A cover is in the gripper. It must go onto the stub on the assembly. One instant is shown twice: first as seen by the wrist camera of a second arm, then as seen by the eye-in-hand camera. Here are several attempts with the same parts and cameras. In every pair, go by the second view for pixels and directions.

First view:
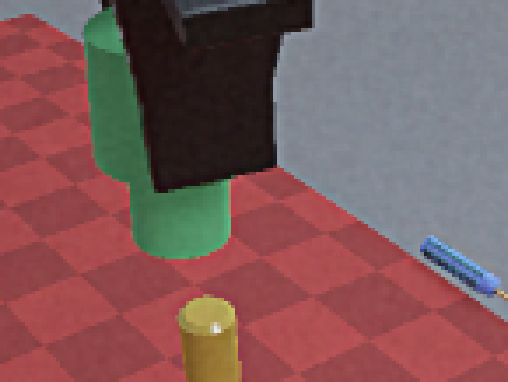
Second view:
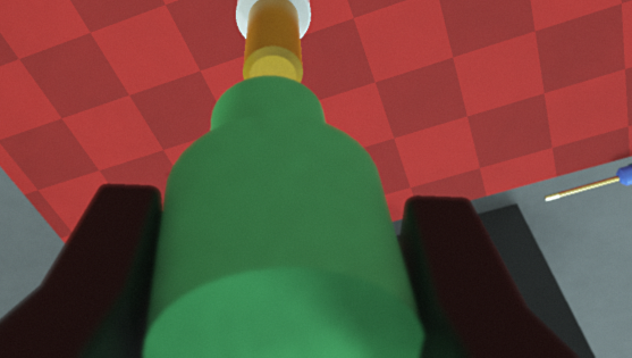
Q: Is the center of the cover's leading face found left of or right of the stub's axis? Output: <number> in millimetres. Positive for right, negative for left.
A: -1.0

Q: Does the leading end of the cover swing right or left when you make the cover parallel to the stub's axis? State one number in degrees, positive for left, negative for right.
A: -3

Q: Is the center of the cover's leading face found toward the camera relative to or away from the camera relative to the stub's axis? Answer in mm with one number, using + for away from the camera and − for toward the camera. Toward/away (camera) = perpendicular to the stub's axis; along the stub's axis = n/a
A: -3.8
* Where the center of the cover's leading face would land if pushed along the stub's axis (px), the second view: [268, 61]

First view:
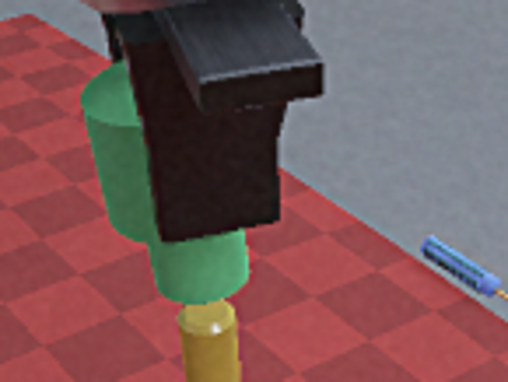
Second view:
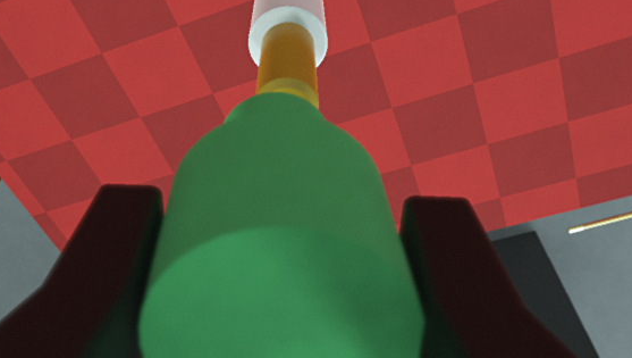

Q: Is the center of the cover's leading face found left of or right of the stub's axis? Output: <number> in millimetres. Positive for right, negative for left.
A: -2.1

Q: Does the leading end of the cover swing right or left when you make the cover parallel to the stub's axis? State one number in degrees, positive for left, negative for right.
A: -2

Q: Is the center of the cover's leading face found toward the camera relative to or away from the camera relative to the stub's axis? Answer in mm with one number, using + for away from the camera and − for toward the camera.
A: -0.2
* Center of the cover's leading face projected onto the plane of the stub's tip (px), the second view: [276, 108]

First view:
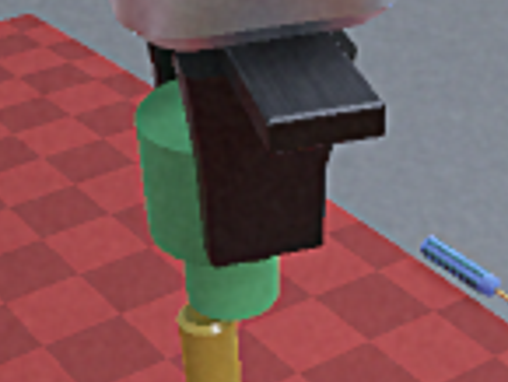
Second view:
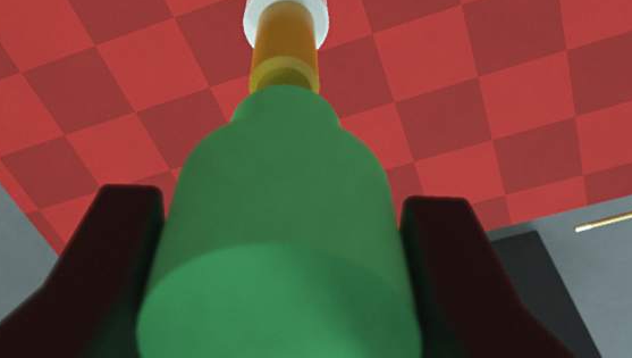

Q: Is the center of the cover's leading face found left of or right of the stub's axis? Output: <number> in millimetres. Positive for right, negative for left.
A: +0.4

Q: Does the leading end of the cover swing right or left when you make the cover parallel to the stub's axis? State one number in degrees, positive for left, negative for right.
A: 0

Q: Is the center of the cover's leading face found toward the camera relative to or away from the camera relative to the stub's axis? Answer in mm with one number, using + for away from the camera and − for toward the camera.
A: +6.9
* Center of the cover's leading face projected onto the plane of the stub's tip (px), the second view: [284, 121]

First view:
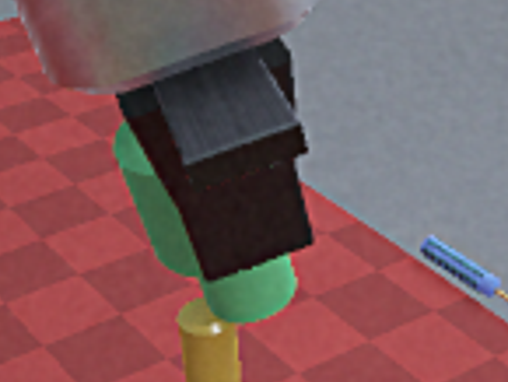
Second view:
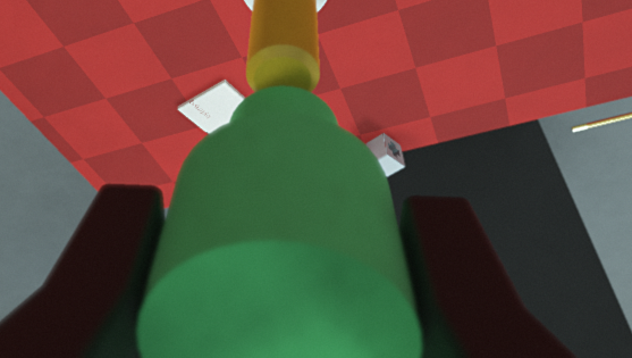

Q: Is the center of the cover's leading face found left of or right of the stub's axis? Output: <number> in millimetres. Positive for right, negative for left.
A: +0.4

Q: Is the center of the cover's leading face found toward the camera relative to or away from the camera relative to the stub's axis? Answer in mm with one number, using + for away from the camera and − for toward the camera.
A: +11.5
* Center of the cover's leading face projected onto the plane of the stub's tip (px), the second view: [283, 124]

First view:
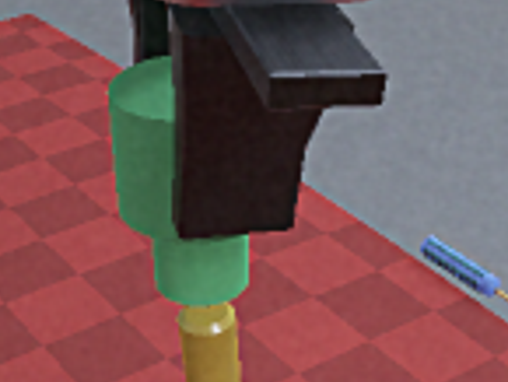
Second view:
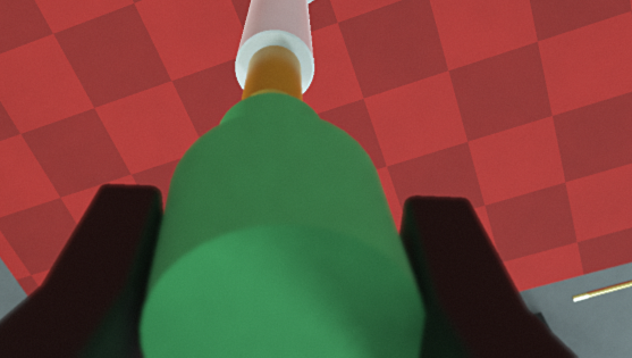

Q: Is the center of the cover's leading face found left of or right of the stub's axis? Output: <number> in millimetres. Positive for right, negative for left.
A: +0.4

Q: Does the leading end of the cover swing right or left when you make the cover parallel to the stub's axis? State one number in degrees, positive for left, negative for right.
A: -4

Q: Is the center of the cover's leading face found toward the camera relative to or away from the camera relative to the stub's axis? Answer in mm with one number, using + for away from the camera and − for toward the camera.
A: -0.1
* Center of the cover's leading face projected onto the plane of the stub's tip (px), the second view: [272, 122]
